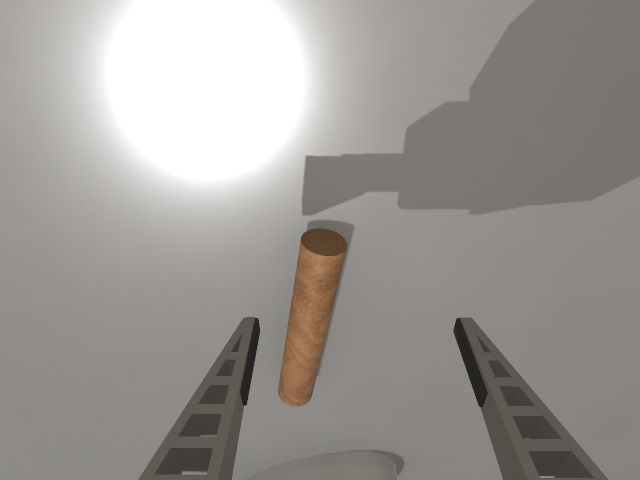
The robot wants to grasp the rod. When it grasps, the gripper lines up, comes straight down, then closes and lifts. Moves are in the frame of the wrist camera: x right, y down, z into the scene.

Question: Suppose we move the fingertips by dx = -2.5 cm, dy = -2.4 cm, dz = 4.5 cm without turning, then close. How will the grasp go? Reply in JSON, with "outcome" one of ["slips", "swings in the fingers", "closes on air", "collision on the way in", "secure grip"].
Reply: {"outcome": "secure grip"}

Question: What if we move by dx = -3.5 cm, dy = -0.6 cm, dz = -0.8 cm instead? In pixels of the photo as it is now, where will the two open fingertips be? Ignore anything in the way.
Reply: (151, 310) and (357, 310)

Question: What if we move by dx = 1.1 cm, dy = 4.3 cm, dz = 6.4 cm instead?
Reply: (299, 380) and (433, 381)
